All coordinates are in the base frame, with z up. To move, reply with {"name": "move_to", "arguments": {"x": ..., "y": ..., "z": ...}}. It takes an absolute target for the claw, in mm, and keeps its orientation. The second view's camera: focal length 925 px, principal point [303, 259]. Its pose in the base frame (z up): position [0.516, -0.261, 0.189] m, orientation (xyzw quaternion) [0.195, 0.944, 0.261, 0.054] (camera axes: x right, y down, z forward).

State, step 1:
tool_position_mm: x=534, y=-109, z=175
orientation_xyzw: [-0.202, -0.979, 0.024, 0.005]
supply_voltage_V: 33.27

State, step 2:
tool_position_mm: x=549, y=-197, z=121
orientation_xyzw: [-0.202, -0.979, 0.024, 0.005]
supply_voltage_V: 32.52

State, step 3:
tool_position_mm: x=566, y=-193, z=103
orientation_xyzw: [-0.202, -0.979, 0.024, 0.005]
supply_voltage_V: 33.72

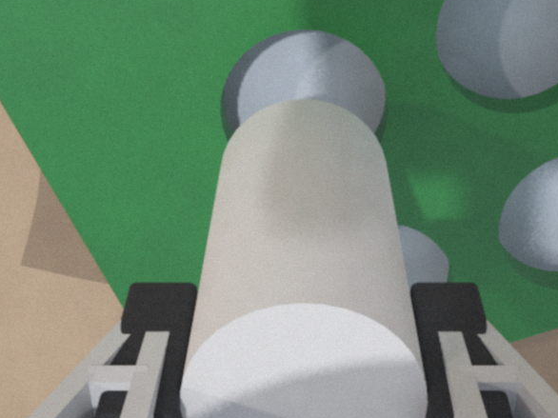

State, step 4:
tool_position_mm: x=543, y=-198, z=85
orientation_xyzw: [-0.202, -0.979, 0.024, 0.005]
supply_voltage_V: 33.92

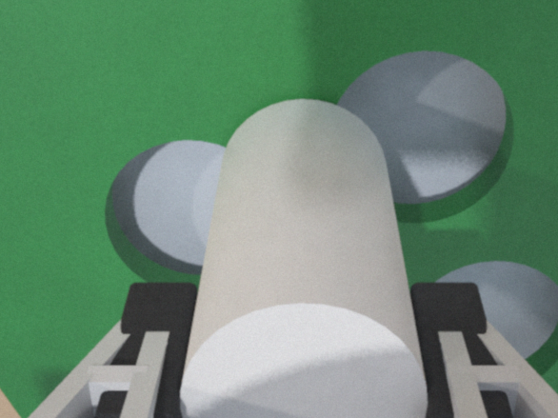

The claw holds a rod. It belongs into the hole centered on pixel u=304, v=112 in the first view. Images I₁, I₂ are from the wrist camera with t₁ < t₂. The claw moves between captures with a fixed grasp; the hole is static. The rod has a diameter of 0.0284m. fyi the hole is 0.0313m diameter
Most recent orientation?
[-0.202, -0.979, 0.024, 0.005]
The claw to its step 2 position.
{"name": "move_to", "arguments": {"x": 549, "y": -197, "z": 121}}
